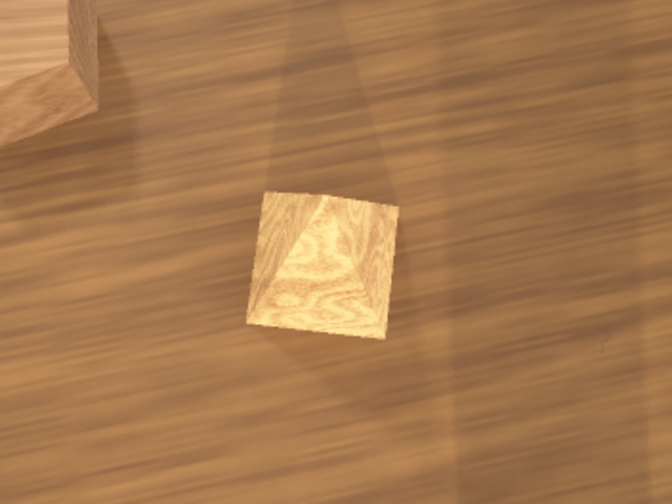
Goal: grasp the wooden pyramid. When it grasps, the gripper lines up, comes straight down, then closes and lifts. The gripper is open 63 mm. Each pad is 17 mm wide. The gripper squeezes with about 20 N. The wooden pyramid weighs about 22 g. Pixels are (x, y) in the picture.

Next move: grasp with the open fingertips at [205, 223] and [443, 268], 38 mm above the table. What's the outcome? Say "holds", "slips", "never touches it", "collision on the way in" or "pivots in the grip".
holds
